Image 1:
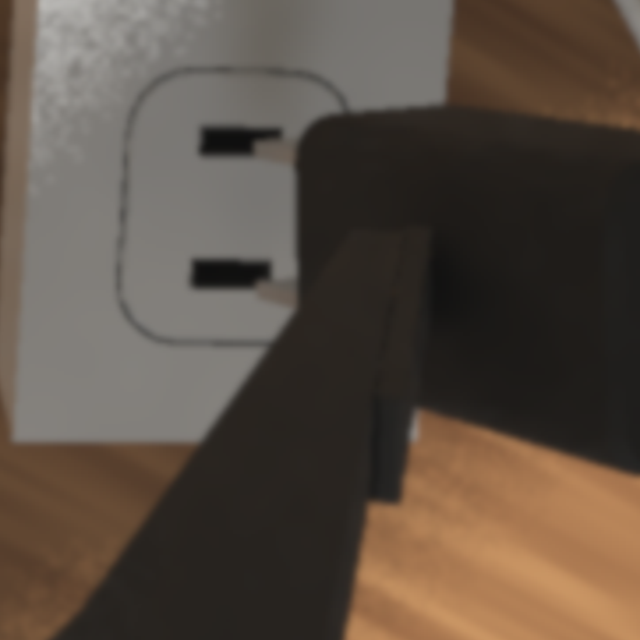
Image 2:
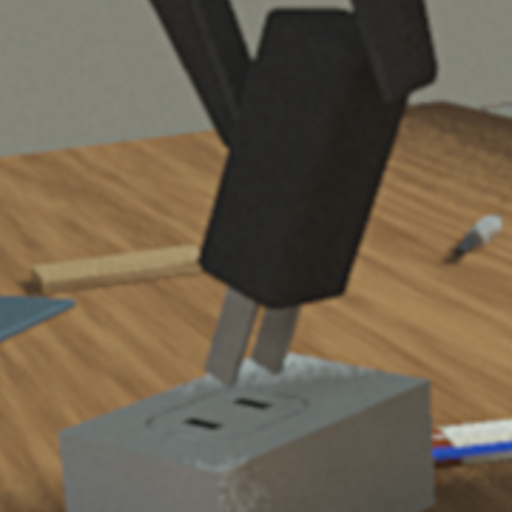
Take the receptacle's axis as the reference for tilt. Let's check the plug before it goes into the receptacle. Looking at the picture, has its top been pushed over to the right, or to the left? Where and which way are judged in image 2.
Right
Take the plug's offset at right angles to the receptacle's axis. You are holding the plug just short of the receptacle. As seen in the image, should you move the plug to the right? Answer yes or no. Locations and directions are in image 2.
No
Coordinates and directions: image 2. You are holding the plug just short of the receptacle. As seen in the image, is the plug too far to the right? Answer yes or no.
Yes
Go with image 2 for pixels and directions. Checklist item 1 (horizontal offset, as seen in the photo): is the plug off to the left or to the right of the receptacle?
Right
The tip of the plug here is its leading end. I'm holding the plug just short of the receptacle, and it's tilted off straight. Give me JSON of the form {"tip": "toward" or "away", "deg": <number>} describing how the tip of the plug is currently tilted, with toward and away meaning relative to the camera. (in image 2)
{"tip": "away", "deg": 8}
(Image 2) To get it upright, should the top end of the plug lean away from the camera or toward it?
away
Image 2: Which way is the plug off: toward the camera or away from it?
Toward the camera, 1.3 mm.
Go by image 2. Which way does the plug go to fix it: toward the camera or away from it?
Away from the camera, 1.3 mm.
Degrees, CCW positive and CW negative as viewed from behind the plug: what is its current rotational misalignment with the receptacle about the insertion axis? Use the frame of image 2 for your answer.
3°
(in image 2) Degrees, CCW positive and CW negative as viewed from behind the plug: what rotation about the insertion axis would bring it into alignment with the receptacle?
-3°
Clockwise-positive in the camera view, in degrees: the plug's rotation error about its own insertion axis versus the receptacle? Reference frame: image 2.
-3°
